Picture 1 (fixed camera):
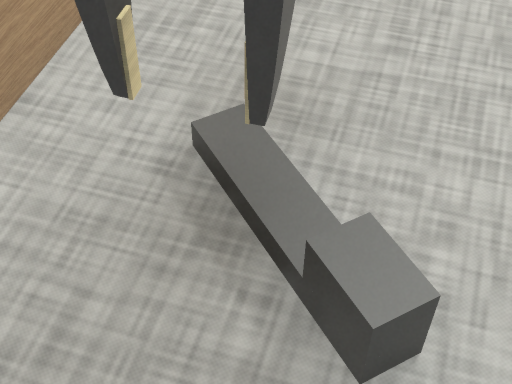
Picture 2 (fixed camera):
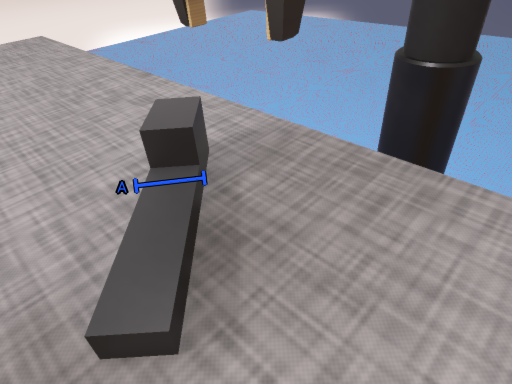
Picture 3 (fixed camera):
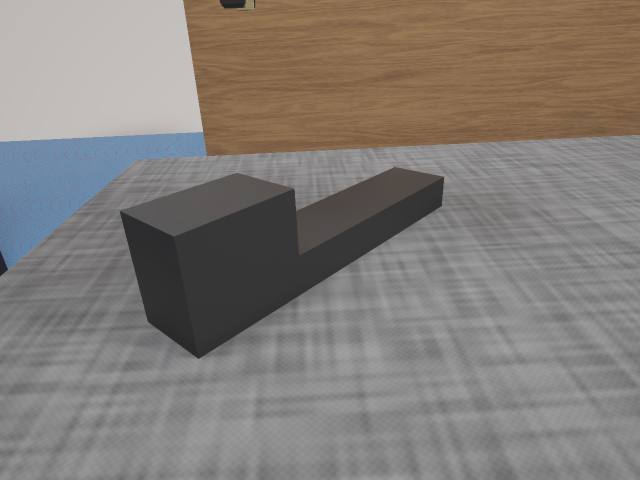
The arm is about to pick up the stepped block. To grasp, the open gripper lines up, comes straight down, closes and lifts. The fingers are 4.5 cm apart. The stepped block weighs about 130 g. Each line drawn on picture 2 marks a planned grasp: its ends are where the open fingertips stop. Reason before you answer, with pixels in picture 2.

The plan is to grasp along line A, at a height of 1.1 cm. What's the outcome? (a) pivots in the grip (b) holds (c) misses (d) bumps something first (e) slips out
Open fingertips: [136, 185] and [204, 177]
Way in: clear.
The fingers overlap it by 0.7 cm from their tips.
Width at the pads: 3.3 cm
Once gripped, the pads press on it head-on.
Weight: about 130 g
Center of mass: [171, 182], 0.8 cm horizontally from the middle of where it's gripped
The pads can hold that.
Answer: b
